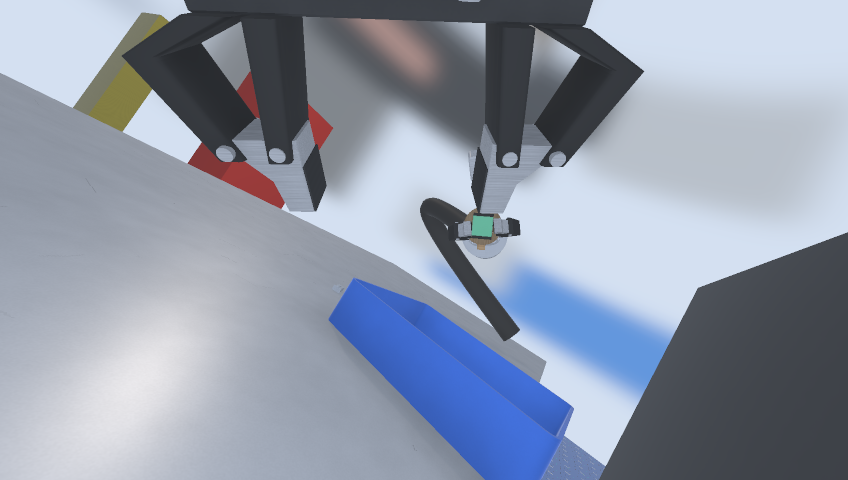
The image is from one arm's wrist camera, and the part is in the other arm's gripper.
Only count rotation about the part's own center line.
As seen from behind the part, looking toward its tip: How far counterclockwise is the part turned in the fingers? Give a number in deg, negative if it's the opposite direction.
+9.7

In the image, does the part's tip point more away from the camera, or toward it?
Toward

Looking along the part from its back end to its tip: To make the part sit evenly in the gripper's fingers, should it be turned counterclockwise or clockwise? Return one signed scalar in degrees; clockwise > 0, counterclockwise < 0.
+9.7

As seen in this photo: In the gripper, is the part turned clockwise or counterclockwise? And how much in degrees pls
9.7° clockwise
